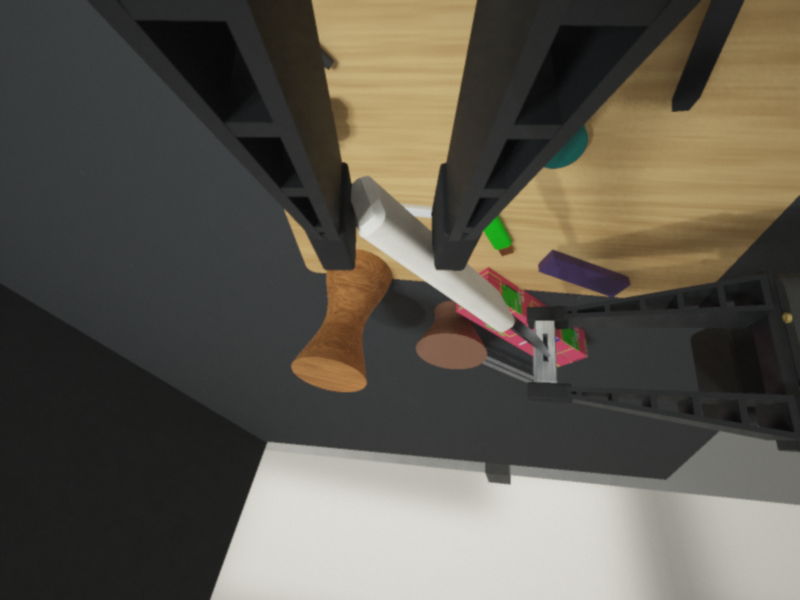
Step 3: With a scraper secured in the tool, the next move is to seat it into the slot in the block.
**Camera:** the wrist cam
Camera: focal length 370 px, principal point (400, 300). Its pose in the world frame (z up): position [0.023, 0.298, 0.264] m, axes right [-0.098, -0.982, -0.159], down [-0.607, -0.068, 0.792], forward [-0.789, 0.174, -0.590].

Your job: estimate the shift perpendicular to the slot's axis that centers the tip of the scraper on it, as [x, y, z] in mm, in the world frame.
[0.7, 0.0, -2.1]

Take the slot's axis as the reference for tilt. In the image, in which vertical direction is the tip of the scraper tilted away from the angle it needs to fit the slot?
Down

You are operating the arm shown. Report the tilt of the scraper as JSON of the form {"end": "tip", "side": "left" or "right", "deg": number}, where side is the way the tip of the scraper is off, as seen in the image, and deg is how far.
{"end": "tip", "side": "right", "deg": 19}

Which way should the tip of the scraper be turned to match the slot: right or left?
Left

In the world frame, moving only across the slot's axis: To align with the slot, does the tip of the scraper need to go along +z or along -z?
-z

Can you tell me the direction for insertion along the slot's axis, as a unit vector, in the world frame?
[-0.94, -0.16, -0.32]

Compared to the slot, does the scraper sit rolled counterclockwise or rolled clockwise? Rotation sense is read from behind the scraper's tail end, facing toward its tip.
Counterclockwise

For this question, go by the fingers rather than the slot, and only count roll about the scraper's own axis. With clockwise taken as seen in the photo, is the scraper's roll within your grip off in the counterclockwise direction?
Yes

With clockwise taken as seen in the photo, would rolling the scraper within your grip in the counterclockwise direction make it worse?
Yes

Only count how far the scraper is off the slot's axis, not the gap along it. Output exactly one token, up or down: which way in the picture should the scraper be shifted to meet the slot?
up

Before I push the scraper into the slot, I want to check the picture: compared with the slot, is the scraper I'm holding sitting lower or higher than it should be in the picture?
lower
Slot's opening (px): (545, 347)
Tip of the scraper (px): (546, 348)
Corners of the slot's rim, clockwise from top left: (542, 333), (547, 333), (548, 361), (543, 361)
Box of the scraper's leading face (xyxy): [541, 341, 551, 356]
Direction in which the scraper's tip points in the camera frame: [0.59, 0.34, 0.73]

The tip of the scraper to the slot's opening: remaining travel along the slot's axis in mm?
Hard to tell from nearly end-on: about 2 to 26 mm. A look from the side would settle it.
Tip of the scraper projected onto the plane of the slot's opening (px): (545, 351)
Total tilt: 20°
